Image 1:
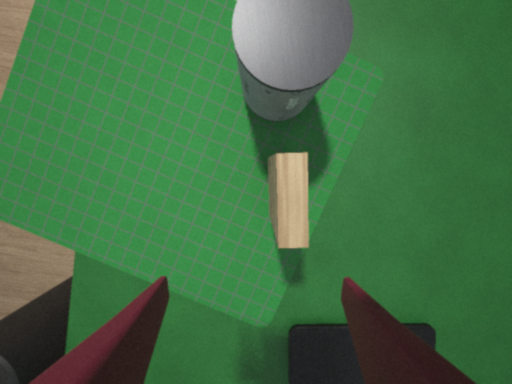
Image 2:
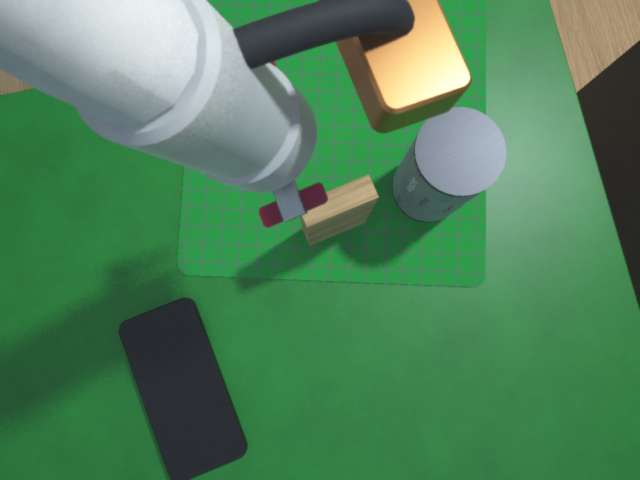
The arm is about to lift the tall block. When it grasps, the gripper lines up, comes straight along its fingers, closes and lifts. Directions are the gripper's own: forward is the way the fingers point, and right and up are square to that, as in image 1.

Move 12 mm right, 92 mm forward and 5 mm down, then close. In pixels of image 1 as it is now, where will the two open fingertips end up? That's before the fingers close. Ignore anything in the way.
(228, 201) and (321, 201)

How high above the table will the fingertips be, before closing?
99 mm

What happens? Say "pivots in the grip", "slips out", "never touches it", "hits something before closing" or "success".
success
